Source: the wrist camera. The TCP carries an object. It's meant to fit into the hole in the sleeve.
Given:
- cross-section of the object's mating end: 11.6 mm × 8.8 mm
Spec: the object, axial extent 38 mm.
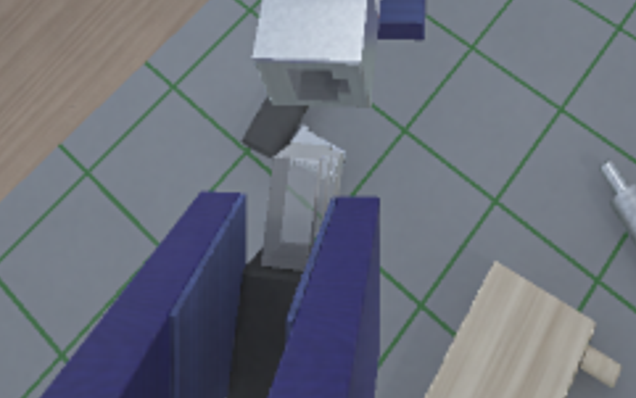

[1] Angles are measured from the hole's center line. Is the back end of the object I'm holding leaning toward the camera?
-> No.

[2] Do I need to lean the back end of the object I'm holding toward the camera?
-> Yes.

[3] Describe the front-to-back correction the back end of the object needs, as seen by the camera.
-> Leaning toward the camera

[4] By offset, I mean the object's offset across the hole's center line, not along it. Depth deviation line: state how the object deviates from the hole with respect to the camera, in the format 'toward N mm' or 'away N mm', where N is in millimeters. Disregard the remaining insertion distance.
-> toward 5.1 mm

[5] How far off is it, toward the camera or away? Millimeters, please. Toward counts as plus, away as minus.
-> +5.1 mm
